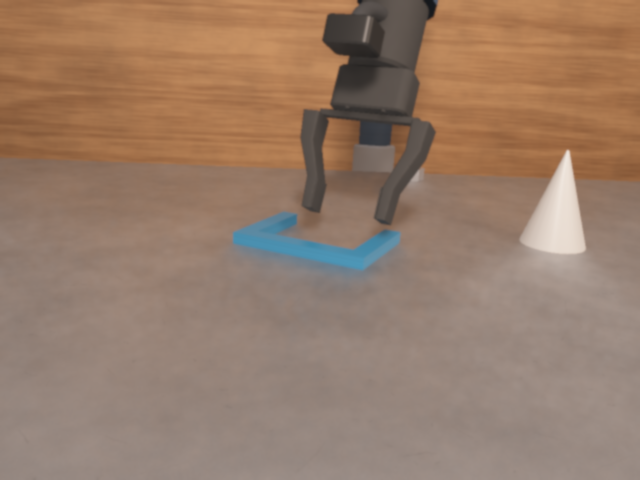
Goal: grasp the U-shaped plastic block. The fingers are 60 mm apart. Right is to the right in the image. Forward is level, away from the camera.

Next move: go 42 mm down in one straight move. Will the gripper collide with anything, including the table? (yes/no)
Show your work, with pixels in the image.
Path of the gripper's tip: (345, 215) to (342, 260)
Height above the table: 27 mm to -15 mm
After 13 mm, a finger hits the U-shaped plastic block at (382, 237).
Answer: yes
